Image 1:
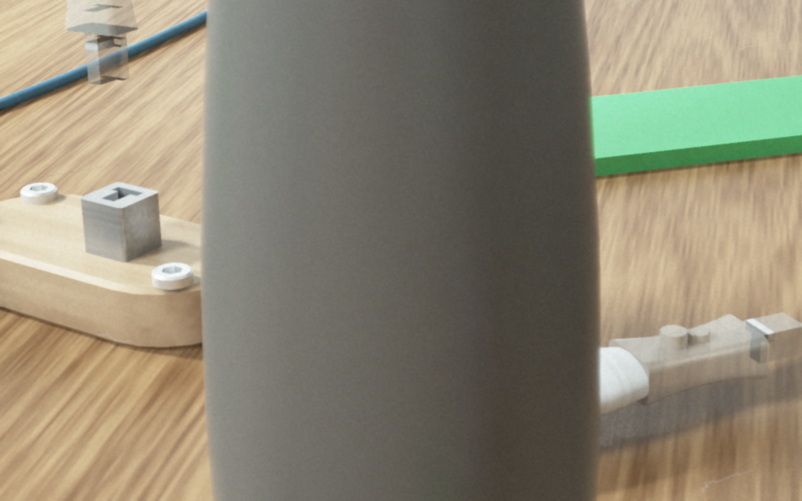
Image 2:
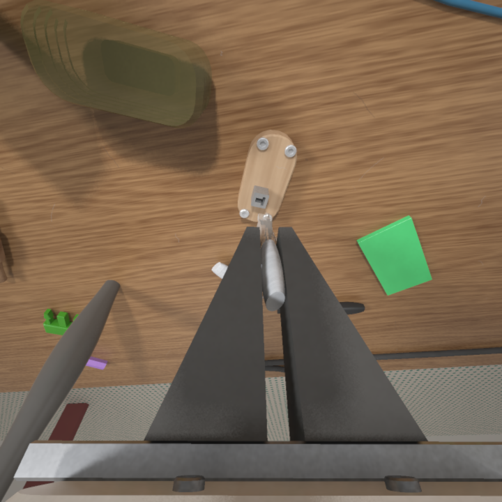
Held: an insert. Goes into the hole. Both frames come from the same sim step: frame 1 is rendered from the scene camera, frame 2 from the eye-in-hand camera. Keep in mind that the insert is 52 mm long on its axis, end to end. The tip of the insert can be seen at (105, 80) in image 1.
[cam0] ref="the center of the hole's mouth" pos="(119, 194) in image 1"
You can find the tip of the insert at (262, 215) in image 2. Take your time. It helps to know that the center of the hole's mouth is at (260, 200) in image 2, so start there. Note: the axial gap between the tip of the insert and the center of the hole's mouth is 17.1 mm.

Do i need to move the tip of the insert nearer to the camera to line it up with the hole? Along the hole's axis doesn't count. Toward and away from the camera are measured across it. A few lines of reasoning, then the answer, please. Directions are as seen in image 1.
Image 1: tip at (105, 80), hole at (119, 194)
Image 2: tip at (262, 215), hole at (260, 200)
Let g be the gap along the axis, d the offset away from image 1's camera, and s the offset to the right in image 1
s ≈ -0.6 mm
In image 1 it looks 16.6 mm out along the axis: 0.94 g + 0.34 d = 16.6
In image 2 it looks 0.9 mm across the axis (right is positive): 0.9 d + 0.44 s = 0.9
Solving: g = 17.2 mm, d = 1.3 mm
So: yes
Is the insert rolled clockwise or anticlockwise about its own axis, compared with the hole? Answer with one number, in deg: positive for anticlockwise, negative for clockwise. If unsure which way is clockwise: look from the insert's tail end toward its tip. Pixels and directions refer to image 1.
3
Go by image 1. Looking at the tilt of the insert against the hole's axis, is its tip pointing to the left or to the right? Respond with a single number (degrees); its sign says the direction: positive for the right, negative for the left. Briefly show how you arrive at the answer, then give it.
Tip at (105, 80)
10 mm back along its center line: (100, 12)
If it were straight, that would be at (100, 12)
The difference has a component of 0.2 px to the right
At about 7.13 px/mm, that's 0.2 / 7.13 = 0.0 mm
Its tail end leans asin(0.0 / 10) = 0° that way
So: 0
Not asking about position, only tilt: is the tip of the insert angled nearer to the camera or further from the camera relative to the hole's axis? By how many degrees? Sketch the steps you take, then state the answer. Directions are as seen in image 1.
If it were straight, the insert would be seen about 74° from end-on
It's seen about 77° from end-on
Its tail end leans 77 - 74 = 3° further from the camera, so its tip points nearer to the camera
So: nearer, 3°
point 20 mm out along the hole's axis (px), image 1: (108, 63)
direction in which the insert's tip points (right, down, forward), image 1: [0.02, 0.94, 0.34]
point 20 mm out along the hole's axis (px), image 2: (261, 221)
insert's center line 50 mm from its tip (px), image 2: (274, 297)
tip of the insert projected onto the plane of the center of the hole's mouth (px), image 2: (261, 198)
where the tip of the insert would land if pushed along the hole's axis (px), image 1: (115, 192)
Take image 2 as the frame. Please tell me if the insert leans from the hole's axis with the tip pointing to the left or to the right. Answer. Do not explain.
left
